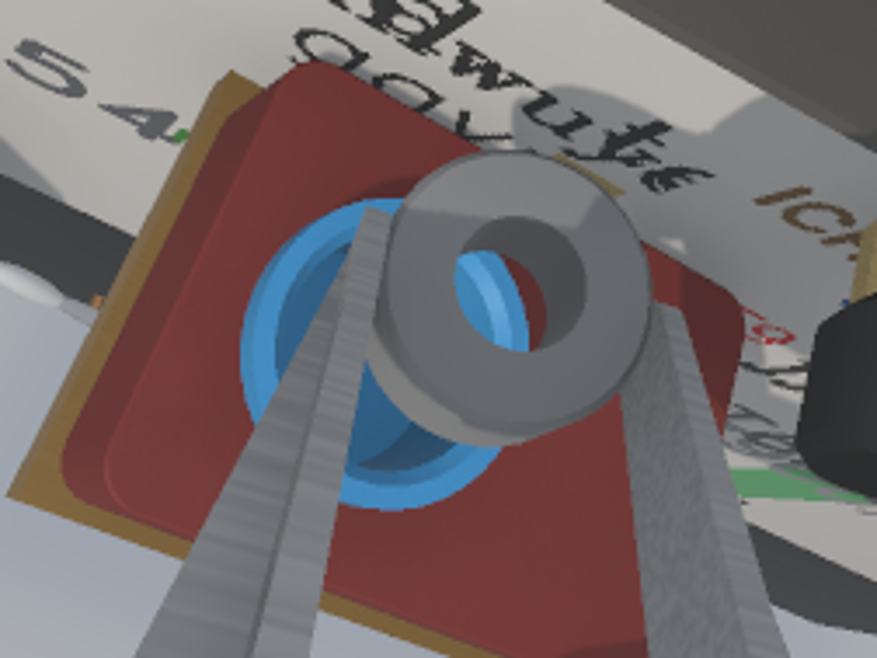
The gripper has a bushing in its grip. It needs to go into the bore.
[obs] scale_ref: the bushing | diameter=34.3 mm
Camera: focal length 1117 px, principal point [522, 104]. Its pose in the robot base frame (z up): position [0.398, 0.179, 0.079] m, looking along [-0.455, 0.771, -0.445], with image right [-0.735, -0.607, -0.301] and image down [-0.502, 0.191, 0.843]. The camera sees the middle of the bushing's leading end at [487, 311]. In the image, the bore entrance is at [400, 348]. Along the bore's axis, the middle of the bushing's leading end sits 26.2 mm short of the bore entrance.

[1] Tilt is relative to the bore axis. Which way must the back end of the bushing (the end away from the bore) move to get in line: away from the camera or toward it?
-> Away from the camera

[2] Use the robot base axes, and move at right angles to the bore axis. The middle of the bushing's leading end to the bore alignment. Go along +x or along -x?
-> -x

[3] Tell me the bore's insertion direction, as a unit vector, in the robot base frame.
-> [-0.11, 0.99, 0.00]

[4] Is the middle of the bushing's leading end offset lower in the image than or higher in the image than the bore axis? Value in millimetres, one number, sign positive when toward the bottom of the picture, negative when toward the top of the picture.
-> -3.0

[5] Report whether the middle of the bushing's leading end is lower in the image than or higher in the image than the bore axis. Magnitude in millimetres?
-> higher, 3.0 mm

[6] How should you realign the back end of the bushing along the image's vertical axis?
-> Tilt it down

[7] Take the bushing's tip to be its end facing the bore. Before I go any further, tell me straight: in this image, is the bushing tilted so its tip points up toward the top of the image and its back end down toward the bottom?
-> No

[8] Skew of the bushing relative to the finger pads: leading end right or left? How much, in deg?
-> 0°

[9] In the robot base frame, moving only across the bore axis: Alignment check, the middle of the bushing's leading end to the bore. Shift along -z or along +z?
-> +z

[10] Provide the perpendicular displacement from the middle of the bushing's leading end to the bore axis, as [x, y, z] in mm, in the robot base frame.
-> [-1.2, -0.1, 2.8]
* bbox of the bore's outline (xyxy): [288, 231, 501, 471]
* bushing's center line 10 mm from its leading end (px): [507, 294]
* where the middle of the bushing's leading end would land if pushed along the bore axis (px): [400, 327]
